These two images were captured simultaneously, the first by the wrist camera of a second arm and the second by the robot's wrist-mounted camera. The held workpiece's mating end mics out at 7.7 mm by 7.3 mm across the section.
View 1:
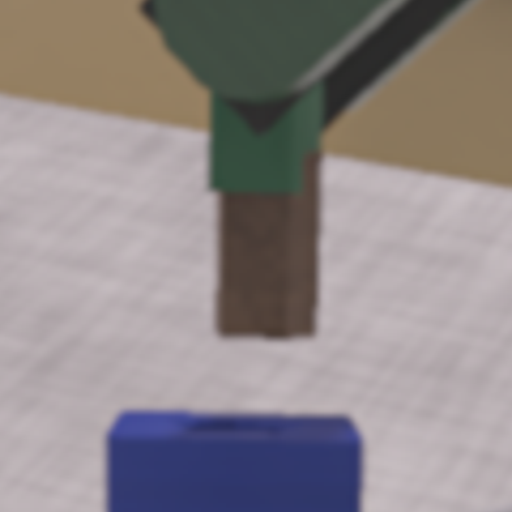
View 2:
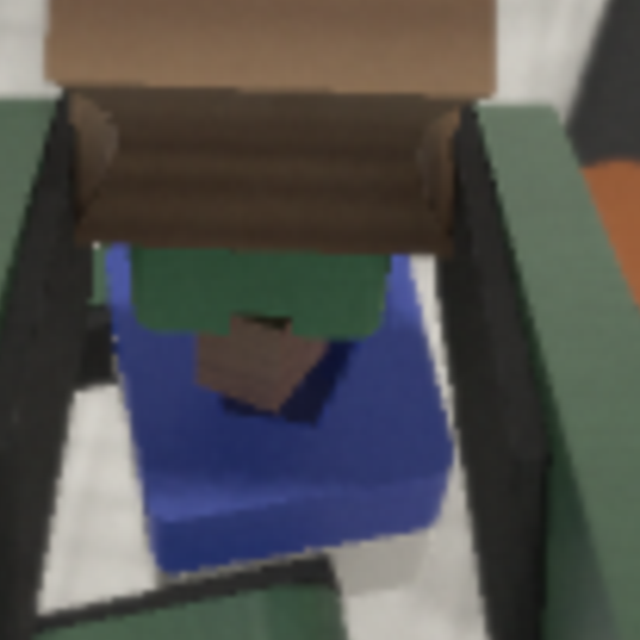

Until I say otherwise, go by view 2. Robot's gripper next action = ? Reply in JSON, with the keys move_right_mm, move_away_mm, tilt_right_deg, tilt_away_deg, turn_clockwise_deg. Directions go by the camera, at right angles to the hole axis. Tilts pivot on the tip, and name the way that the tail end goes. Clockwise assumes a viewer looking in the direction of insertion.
{"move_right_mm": 1.3, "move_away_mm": 2.1, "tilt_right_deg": 0, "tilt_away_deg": 0, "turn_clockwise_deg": -12}
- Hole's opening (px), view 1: [235, 424]
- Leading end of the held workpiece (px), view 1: [261, 337]
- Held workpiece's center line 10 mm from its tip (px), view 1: [265, 195]
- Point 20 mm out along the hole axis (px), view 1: [241, 145]
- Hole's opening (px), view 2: [277, 355]
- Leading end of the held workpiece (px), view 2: [255, 349]
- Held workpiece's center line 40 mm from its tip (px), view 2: [269, 29]
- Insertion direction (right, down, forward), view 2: [0.01, 0.48, 0.87]
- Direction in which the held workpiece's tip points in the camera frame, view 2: [0.01, 0.48, 0.87]
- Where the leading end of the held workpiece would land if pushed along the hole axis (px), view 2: [253, 388]
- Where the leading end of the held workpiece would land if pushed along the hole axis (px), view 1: [259, 427]
